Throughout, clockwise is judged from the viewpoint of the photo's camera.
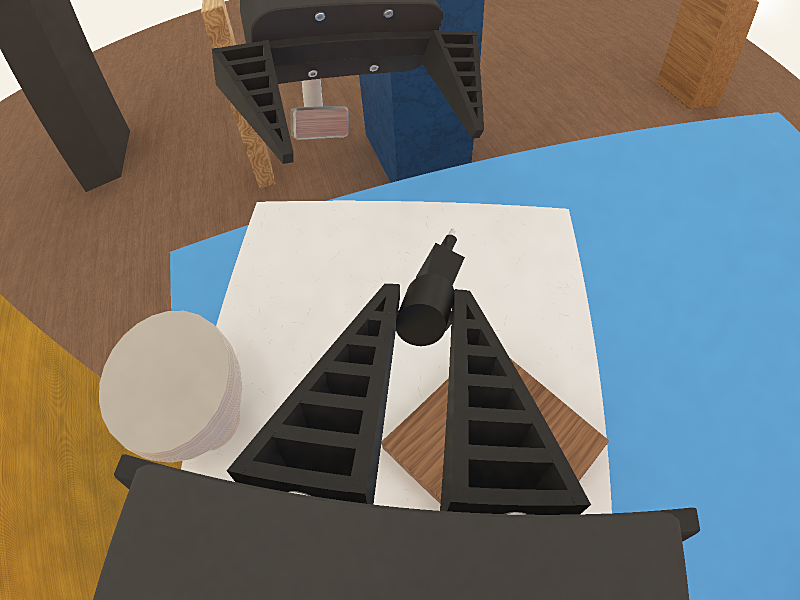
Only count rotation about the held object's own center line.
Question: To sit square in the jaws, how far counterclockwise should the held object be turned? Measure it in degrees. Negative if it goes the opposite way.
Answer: 20

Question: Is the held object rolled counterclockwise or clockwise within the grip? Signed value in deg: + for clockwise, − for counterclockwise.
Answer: 20
